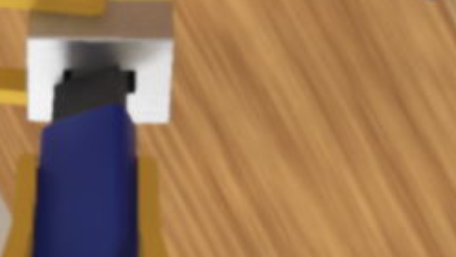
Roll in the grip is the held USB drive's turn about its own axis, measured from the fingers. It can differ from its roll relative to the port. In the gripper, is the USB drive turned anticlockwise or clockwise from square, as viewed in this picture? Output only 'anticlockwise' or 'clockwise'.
anticlockwise

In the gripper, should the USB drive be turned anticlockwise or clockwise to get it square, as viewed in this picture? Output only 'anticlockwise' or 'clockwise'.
clockwise

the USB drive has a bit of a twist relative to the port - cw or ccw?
ccw

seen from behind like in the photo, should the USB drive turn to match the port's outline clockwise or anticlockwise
clockwise

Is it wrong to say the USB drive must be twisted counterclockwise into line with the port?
Yes

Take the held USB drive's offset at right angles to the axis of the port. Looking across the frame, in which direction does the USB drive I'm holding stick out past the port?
To the left.

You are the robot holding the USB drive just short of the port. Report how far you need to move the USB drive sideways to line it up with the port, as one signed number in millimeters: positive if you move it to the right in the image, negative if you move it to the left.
+2 mm

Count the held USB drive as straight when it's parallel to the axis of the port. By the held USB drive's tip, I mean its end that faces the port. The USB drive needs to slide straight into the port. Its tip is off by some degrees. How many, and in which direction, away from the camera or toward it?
4 degrees, toward the camera.

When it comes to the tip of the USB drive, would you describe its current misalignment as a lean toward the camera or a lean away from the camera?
Toward
